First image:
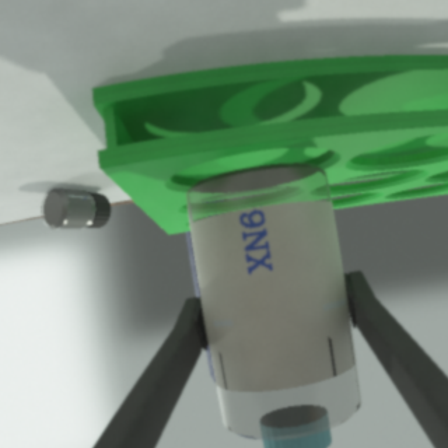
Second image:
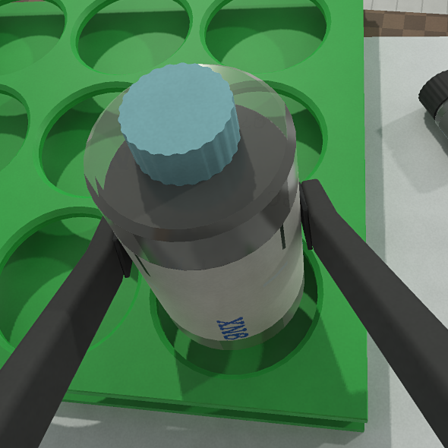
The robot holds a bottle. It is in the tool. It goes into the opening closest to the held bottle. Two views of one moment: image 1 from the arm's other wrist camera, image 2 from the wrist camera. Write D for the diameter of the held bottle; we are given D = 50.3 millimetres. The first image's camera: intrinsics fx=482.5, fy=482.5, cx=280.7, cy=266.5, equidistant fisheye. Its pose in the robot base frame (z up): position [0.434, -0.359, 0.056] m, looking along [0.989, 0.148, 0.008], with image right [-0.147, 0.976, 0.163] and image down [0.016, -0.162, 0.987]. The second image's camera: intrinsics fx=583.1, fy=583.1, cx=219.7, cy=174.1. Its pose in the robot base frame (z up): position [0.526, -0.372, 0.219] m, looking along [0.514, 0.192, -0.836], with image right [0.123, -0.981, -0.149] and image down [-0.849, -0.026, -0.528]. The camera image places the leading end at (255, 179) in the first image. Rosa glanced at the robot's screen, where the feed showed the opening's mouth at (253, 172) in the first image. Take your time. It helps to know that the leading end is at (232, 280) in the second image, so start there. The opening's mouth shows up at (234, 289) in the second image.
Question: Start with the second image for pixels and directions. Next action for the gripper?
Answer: It's lined up and straight, so guide it straight in.
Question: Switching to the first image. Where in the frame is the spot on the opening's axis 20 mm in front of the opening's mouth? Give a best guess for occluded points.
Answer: (262, 229)
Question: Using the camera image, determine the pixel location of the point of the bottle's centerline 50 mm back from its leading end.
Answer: (277, 319)
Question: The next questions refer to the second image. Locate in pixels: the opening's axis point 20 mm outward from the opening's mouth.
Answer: (226, 266)
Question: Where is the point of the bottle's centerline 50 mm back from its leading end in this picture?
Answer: (210, 213)
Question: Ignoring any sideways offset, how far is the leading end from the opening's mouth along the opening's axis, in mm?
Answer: 2.0 mm
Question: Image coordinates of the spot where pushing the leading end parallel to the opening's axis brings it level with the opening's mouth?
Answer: (233, 282)
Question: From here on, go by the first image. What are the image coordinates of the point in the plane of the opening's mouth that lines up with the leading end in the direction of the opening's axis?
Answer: (254, 174)
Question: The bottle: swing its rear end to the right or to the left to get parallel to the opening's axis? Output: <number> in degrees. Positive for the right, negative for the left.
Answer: 0
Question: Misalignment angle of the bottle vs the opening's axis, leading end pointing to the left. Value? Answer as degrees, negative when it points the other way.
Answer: 0
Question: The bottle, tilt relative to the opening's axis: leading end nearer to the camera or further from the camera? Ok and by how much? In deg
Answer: 0°
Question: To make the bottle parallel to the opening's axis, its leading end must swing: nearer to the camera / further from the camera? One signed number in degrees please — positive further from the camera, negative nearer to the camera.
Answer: 0
